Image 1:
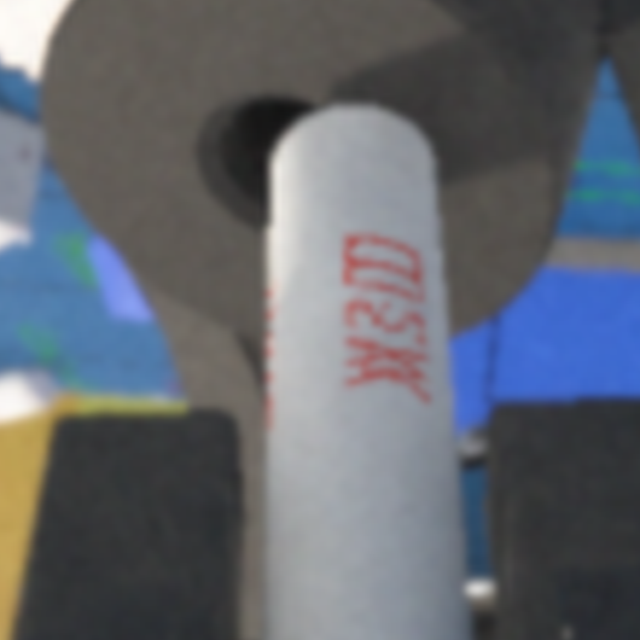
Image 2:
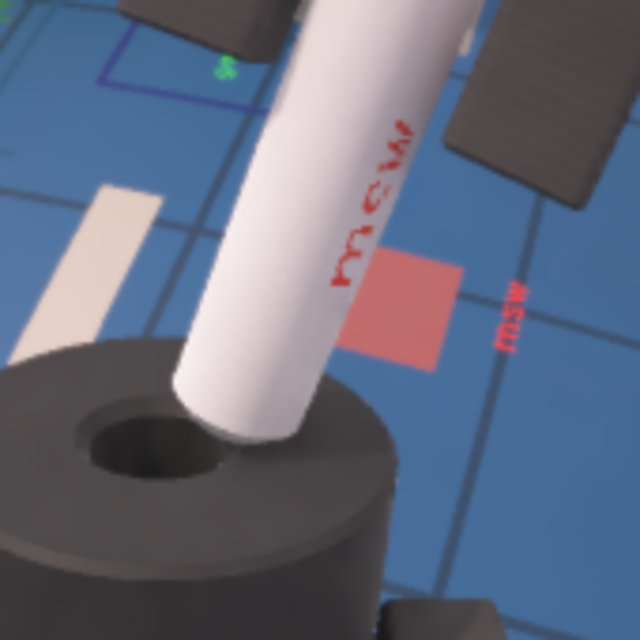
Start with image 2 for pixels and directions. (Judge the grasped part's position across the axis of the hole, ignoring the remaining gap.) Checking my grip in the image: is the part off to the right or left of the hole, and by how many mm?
Right, 6 mm

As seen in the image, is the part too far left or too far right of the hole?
Too far right

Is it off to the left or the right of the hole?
right

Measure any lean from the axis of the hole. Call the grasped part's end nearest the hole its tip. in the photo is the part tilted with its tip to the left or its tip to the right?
left

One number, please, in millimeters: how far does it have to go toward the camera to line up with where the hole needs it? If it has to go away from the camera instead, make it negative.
+1 mm

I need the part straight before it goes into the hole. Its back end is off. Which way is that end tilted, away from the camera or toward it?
Toward the camera.

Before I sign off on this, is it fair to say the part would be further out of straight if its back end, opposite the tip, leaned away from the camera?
No
